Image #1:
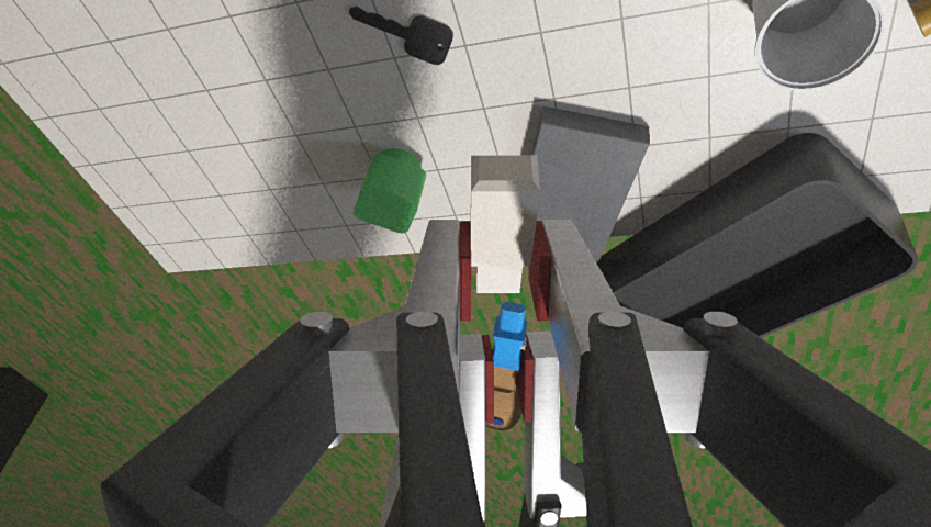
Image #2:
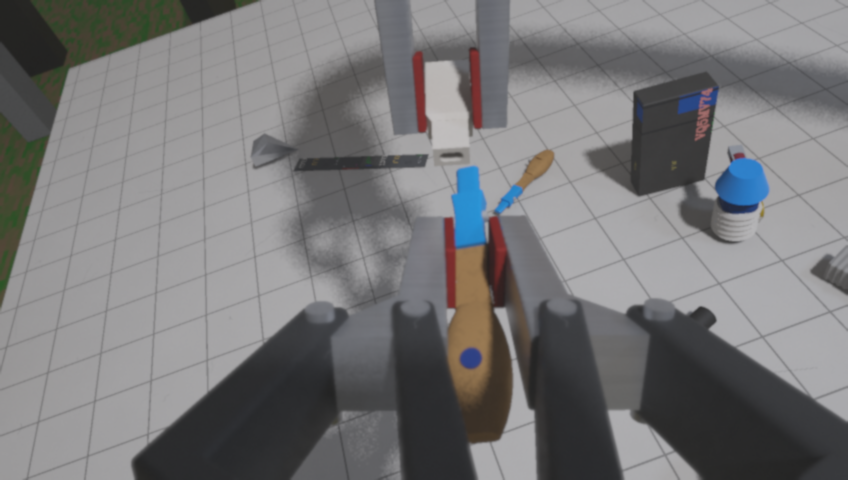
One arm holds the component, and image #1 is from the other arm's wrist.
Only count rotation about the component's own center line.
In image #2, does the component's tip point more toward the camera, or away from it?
Away
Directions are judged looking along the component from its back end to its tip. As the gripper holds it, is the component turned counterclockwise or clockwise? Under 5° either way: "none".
Counterclockwise
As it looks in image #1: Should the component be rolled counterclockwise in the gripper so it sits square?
Yes
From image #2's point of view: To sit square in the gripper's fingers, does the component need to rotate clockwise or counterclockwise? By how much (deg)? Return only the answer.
Clockwise, 15°
